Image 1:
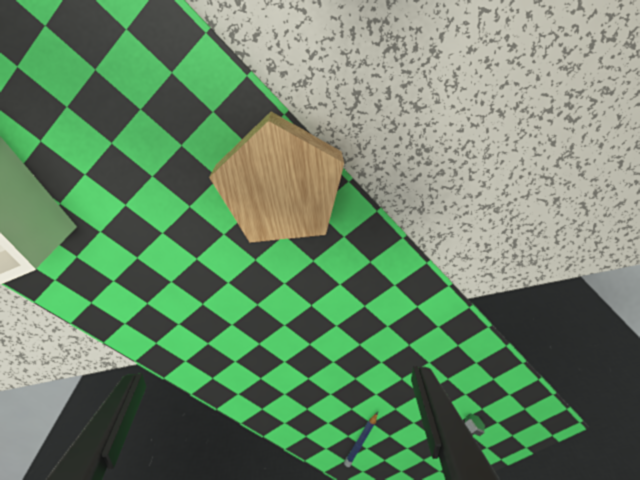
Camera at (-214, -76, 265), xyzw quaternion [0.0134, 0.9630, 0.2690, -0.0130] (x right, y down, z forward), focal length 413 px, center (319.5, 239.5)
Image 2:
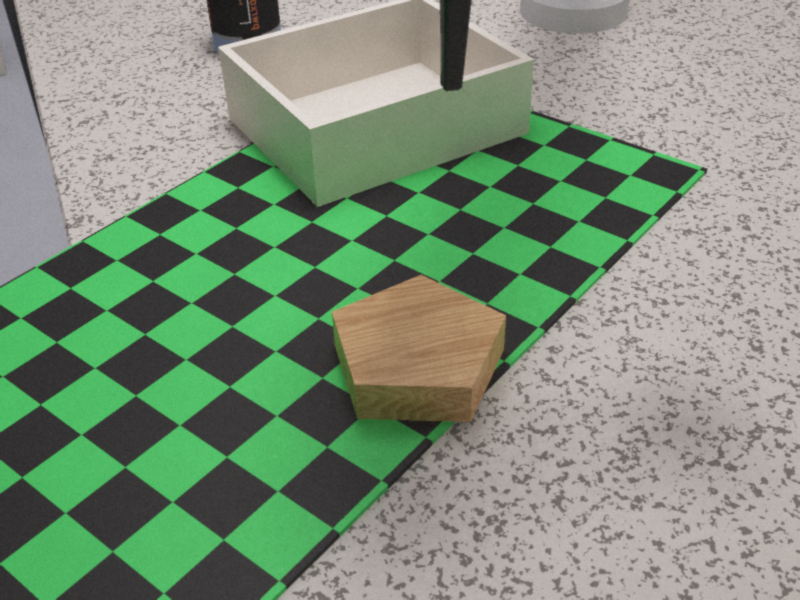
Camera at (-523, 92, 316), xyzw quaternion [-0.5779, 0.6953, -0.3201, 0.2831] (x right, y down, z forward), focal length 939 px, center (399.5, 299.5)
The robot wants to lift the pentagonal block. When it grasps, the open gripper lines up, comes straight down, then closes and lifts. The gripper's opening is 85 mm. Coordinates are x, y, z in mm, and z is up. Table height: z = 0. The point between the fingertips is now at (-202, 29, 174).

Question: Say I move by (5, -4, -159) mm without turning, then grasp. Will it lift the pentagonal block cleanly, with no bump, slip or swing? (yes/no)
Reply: no

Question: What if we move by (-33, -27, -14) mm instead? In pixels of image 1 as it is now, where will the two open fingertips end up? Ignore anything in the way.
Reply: (244, 280) and (512, 275)

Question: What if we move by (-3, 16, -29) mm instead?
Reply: (184, 347) and (398, 342)
